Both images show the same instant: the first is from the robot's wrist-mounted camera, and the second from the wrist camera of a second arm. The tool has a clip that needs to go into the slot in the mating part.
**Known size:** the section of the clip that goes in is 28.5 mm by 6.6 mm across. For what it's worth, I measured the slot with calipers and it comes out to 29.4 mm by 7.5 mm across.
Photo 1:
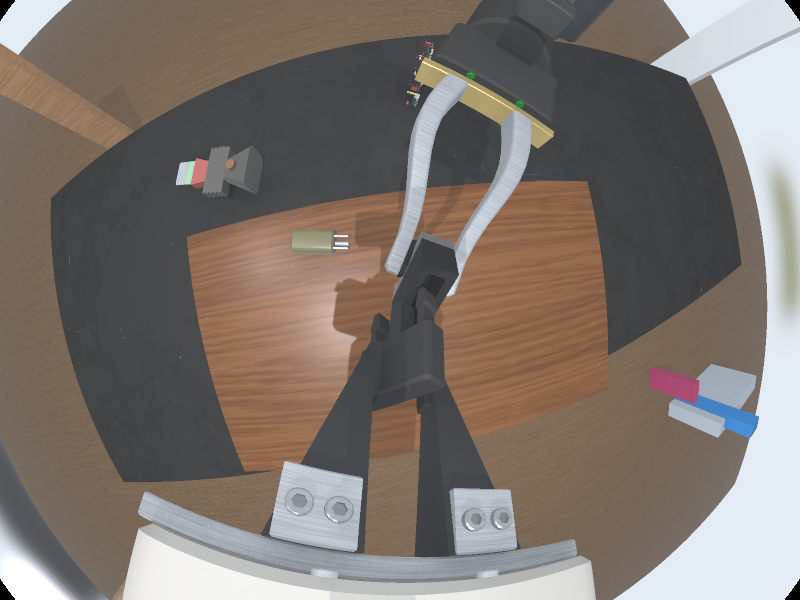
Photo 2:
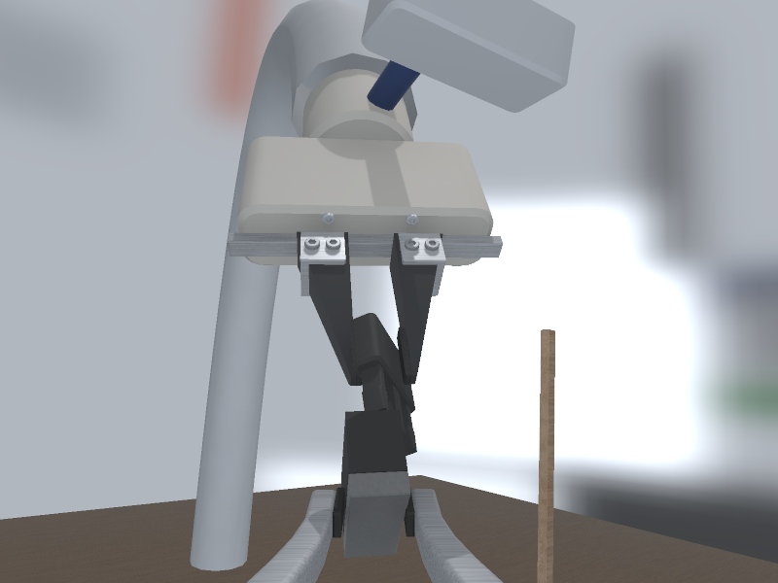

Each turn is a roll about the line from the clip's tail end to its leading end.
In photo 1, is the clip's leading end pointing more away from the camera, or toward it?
Away
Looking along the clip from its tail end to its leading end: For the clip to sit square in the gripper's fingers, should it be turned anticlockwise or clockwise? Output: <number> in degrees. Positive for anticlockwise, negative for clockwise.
28
